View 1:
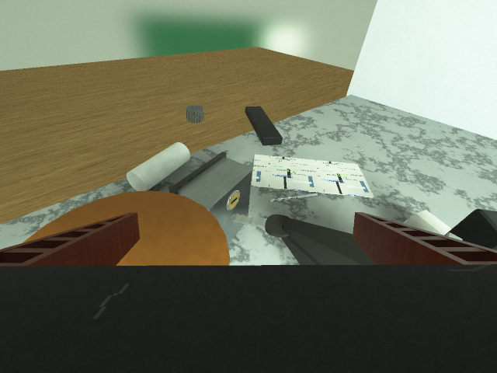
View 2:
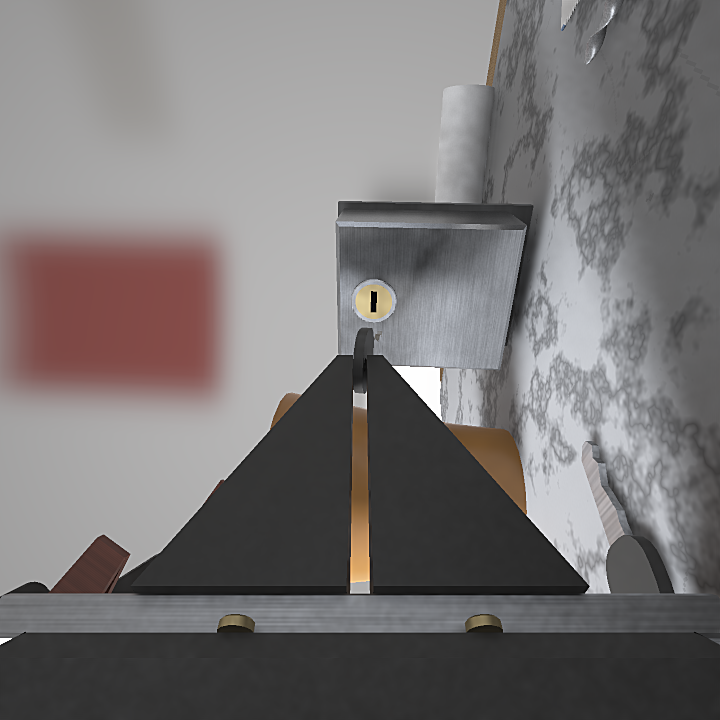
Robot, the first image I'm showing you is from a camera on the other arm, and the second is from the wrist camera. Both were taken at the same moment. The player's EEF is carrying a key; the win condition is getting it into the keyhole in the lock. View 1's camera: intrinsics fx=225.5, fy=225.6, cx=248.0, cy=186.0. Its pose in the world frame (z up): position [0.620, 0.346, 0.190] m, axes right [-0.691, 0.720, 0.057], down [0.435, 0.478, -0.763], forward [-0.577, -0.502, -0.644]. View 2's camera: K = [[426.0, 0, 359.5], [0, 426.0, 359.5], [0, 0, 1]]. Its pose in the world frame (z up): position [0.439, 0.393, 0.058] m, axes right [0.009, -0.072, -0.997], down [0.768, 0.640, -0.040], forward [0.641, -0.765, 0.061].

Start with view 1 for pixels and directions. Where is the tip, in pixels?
(232, 216)
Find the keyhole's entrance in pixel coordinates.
(234, 200)
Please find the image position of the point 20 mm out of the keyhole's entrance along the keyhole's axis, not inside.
(255, 211)
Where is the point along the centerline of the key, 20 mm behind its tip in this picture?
(257, 221)
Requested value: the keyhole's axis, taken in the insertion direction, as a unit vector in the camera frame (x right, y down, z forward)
[-0.84, -0.38, 0.38]
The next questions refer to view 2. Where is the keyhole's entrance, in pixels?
(373, 302)
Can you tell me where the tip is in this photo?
(380, 339)
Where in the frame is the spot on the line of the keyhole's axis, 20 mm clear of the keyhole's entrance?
(371, 322)
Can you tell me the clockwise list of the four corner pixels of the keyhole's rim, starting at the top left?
(370, 291), (377, 291), (376, 312), (370, 312)
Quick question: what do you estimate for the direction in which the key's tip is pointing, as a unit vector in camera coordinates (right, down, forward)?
[0.19, -0.22, 0.96]
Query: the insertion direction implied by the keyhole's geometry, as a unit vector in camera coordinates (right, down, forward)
[0.07, -0.47, 0.88]
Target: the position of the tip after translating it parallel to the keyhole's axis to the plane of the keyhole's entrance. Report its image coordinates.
(381, 331)
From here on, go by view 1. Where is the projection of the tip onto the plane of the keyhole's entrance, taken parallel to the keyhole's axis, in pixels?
(224, 212)
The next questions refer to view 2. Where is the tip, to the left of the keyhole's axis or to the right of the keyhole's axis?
right
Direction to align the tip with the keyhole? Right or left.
left
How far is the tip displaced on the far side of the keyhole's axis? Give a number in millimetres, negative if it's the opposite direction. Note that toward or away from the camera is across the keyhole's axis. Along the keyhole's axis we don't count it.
+12.2
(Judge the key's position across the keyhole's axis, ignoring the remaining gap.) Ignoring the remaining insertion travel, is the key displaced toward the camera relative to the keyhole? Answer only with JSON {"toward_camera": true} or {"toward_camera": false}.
{"toward_camera": false}
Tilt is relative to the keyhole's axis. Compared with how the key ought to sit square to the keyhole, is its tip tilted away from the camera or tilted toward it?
Away from the camera
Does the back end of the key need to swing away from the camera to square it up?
Yes
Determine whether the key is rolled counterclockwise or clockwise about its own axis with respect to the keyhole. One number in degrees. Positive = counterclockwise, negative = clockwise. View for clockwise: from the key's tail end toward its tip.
0
